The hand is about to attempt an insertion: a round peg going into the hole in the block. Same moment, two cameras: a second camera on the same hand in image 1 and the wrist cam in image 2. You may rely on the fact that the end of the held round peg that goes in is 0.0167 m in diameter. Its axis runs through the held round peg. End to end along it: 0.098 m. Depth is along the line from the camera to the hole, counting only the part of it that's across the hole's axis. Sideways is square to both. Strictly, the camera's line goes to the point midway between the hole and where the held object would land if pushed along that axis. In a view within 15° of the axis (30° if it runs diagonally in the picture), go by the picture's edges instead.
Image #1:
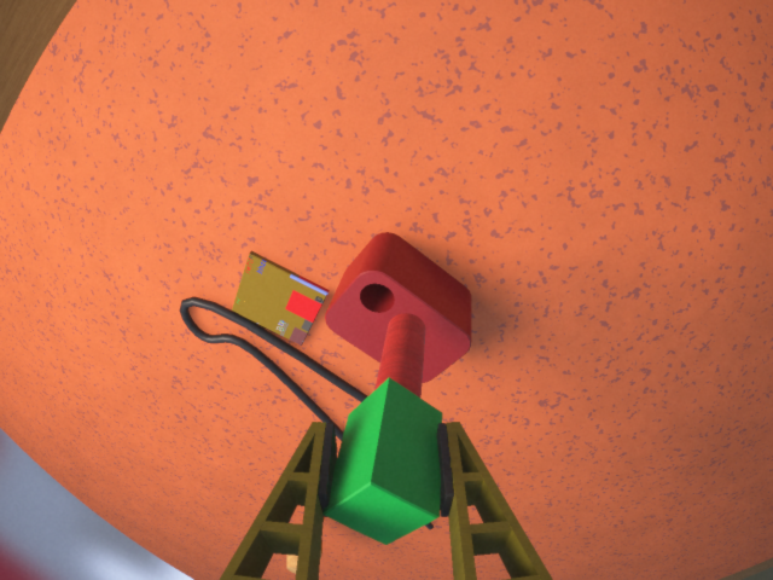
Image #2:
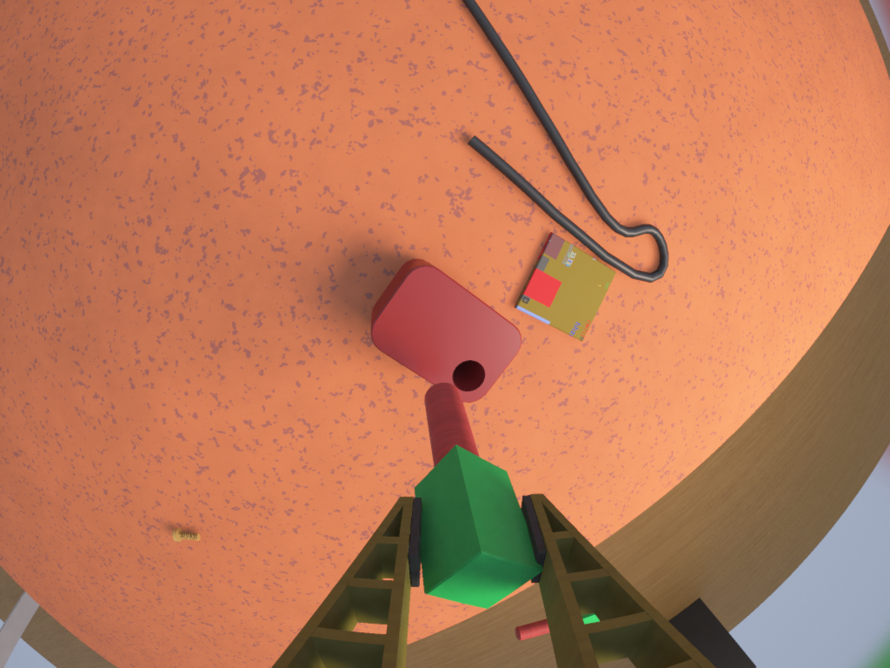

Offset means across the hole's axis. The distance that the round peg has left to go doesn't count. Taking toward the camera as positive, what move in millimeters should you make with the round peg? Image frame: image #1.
-4.1 mm

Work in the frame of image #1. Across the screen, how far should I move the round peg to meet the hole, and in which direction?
16.8 mm to the left

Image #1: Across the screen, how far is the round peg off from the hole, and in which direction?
16.8 mm to the right

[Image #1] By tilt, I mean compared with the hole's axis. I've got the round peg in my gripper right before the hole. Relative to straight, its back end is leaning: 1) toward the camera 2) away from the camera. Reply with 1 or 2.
1

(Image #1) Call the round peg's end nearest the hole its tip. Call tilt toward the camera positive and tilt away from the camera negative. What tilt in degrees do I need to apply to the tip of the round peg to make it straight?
+7.3°
